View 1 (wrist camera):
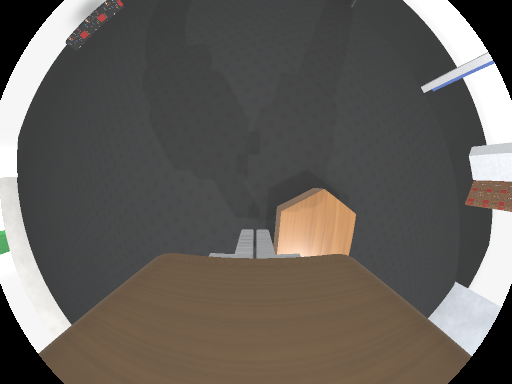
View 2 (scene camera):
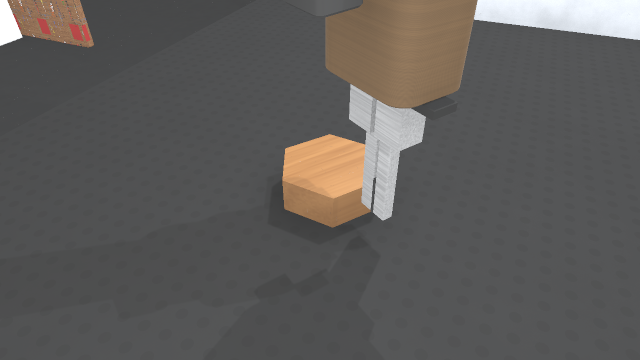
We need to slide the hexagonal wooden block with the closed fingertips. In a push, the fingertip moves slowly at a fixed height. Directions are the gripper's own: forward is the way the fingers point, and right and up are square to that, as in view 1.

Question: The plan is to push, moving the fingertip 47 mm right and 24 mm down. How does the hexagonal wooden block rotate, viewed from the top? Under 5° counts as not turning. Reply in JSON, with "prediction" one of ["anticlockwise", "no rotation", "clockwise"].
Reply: {"prediction": "anticlockwise"}

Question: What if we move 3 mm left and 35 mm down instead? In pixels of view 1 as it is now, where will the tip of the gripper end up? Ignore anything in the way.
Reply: (251, 267)

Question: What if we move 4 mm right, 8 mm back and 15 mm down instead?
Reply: (259, 251)

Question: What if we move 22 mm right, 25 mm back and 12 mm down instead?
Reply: (282, 257)

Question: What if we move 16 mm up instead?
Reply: (255, 216)
